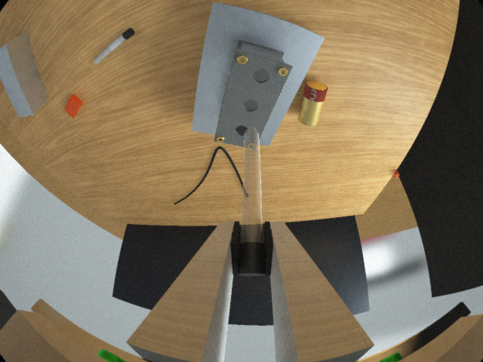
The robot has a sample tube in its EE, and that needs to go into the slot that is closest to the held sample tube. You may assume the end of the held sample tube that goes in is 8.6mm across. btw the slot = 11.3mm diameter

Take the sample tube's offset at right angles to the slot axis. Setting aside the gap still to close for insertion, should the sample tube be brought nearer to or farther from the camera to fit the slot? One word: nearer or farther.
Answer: farther

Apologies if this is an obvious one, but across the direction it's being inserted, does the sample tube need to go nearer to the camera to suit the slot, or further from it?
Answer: further

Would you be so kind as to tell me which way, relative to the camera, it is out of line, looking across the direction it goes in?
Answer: Toward the camera
